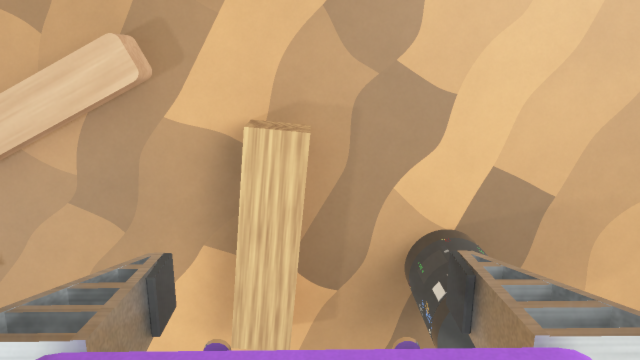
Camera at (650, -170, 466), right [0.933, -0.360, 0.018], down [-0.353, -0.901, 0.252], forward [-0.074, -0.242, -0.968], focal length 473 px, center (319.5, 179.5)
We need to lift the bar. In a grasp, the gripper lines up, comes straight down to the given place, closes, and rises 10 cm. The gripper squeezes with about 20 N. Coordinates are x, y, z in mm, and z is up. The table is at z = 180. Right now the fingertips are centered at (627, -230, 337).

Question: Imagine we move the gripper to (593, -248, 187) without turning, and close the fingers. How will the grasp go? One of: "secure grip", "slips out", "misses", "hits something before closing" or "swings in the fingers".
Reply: secure grip

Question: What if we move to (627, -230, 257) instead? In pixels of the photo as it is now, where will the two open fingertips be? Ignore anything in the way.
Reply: (223, 200) and (399, 199)

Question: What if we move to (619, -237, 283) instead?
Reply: (202, 241) and (398, 240)
